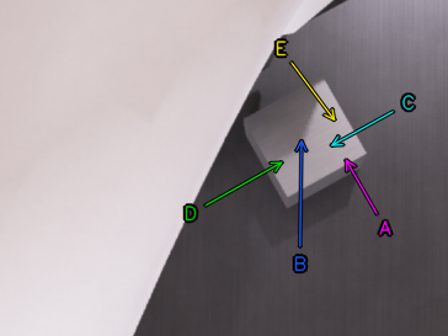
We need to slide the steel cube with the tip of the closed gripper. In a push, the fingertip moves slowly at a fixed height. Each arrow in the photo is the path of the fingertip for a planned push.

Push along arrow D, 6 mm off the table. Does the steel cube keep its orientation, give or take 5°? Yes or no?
Yes

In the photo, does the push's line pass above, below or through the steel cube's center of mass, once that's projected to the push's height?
Through it

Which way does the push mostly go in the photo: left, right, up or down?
right

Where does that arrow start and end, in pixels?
From [205, 205] to [281, 162]
